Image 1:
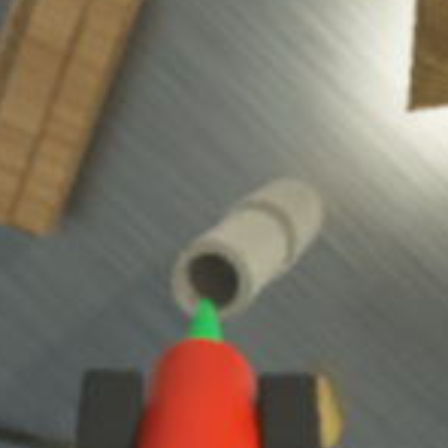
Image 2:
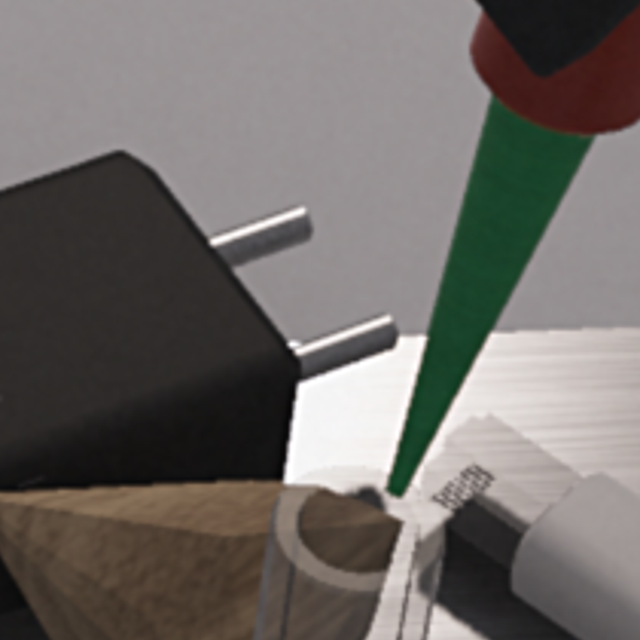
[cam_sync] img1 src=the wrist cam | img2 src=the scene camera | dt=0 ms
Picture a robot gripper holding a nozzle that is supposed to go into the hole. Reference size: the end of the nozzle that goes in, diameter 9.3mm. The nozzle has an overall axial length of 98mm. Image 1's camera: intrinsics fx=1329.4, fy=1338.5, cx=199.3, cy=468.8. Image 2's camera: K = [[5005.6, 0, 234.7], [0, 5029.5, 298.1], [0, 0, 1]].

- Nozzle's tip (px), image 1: (204, 304)
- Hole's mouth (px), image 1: (210, 282)
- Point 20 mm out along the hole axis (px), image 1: (188, 301)
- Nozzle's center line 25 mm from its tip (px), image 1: (203, 347)
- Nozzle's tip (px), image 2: (395, 491)
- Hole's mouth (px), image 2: (358, 527)
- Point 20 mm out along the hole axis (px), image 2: (384, 361)
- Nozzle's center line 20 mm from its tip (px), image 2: (465, 312)
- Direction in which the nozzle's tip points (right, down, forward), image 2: [-0.26, 0.73, 0.63]
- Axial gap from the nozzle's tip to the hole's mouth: 7 mm
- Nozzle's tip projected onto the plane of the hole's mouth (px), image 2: (386, 543)
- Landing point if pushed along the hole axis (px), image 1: (211, 298)
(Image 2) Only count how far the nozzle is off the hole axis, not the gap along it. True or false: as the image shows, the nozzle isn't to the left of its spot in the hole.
True
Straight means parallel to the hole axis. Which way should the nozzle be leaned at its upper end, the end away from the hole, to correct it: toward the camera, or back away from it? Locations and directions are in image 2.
Toward the camera
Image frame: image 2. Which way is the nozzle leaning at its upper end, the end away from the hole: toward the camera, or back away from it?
Back away from it
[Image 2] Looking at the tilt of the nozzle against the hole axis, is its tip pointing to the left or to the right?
Left
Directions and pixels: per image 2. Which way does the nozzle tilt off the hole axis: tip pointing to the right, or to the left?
Left
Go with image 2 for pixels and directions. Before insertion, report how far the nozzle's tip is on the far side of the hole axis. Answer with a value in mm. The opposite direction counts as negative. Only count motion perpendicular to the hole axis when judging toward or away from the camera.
-1
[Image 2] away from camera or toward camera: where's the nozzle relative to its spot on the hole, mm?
toward camera, 1 mm
